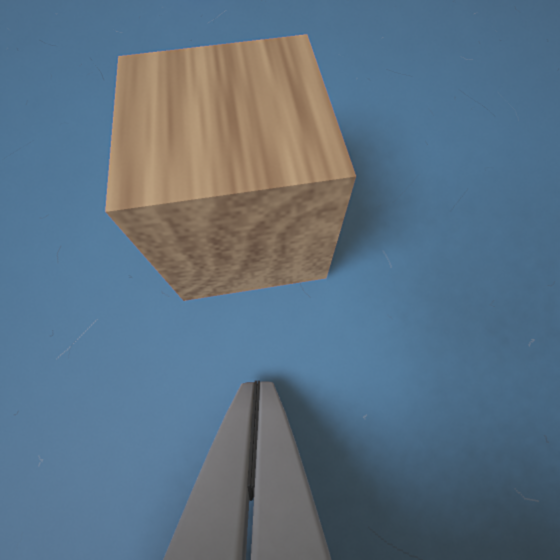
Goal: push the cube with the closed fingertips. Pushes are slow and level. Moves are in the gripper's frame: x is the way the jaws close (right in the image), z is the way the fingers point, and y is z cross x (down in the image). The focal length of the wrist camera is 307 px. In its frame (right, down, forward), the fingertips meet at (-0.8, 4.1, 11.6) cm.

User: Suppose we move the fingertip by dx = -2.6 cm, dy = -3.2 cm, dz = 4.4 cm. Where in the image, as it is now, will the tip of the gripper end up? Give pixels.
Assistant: (198, 262)

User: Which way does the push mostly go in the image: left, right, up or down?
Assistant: up

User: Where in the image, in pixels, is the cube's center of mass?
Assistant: (237, 183)

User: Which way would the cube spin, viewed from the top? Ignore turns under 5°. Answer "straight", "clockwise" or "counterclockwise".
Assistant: clockwise
